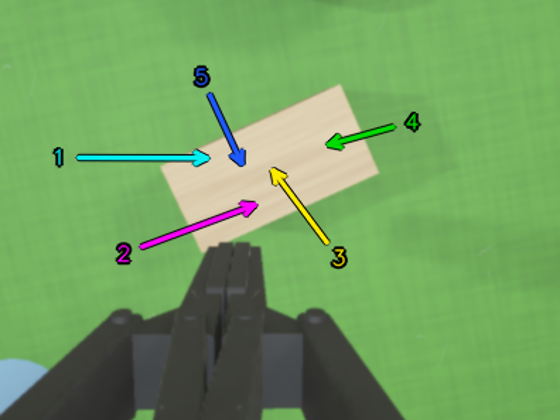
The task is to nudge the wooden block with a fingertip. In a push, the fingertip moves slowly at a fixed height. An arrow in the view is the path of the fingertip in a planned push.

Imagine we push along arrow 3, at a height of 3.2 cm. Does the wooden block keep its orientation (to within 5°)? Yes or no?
Yes
